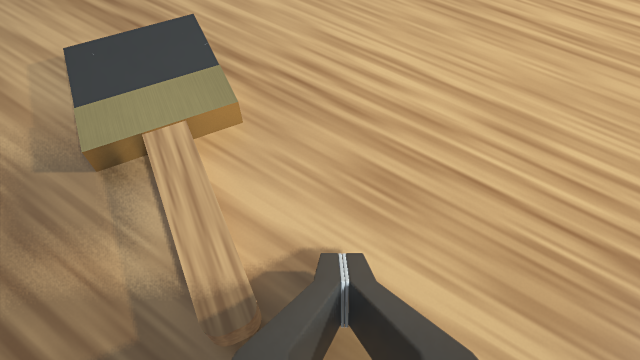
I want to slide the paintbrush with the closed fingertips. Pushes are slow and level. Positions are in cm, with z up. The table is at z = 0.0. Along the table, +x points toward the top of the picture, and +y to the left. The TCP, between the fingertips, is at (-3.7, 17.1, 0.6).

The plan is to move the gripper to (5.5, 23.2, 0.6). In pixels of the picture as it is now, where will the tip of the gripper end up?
(202, 83)

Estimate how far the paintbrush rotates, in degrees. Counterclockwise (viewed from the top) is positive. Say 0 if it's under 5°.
17
